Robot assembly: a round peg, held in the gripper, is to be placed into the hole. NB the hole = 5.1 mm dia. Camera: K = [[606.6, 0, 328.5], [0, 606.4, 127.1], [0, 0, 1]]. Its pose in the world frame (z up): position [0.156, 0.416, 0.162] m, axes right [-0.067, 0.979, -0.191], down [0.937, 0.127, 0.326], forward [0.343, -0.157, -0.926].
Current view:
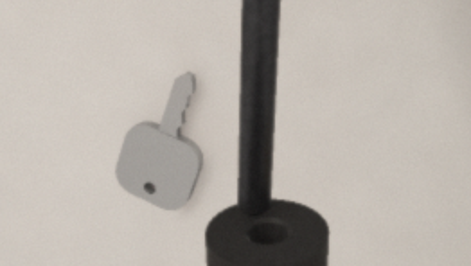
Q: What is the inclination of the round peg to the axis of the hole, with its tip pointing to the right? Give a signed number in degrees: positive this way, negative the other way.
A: -2
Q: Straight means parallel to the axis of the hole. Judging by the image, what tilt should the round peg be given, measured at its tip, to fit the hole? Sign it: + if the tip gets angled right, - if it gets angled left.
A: 2°
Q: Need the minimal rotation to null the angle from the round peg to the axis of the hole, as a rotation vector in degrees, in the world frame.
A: [0, 0, 2]
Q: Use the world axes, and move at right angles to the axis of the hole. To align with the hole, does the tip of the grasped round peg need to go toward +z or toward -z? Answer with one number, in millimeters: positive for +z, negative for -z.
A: 3.9
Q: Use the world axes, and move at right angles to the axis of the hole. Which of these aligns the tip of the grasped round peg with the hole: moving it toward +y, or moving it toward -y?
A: +y
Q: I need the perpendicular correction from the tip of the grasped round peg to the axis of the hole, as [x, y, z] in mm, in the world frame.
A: [0.2, 3.0, 3.9]
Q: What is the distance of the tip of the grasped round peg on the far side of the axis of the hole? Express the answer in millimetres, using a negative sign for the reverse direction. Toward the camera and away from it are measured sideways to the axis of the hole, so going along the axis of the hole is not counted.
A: 4.6
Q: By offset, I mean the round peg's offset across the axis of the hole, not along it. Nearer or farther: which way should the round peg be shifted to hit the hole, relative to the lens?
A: Nearer
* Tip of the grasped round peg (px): (254, 209)
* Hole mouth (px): (267, 230)
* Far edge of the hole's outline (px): (267, 219)
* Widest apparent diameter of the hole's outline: 41 px
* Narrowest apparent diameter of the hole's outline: 23 px
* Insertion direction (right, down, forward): [-0.04, 0.91, 0.40]
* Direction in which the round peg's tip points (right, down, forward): [-0.08, 0.91, 0.41]
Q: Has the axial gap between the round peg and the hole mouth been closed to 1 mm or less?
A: Yes
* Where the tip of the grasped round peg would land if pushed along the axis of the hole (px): (254, 211)
